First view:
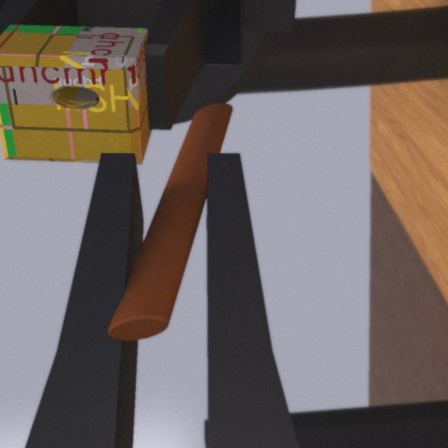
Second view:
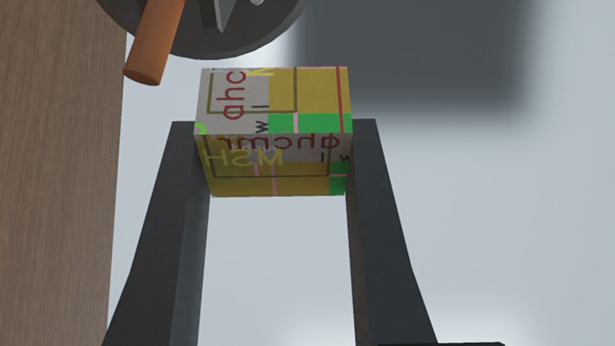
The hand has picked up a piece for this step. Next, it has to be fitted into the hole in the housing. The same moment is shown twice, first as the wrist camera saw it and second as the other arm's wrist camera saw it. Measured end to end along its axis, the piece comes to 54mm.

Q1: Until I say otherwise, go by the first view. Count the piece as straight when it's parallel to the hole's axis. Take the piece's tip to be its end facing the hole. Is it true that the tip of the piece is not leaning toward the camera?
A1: No
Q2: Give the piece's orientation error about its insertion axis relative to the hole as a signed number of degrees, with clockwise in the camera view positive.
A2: -24°
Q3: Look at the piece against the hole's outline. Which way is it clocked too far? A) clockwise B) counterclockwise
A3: B
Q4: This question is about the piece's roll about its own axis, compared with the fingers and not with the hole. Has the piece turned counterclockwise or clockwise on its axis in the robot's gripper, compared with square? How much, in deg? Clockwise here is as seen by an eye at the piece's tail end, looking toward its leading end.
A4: counterclockwise, 24 deg
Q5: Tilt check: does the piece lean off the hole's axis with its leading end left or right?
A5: right
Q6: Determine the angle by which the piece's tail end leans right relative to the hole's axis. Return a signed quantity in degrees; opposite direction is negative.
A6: -5
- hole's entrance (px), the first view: [75, 99]
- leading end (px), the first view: [213, 113]
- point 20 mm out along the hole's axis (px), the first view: [46, 154]
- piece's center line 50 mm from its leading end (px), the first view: [145, 306]
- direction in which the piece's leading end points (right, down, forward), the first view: [0.15, -0.57, 0.81]
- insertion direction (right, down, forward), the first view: [0.06, -0.57, 0.82]
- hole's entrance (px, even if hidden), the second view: [264, 88]
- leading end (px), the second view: [140, 79]
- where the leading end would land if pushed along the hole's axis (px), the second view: [138, 90]
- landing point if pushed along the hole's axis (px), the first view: [214, 105]
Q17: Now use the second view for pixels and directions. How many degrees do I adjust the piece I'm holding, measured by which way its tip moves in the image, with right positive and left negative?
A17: 5°
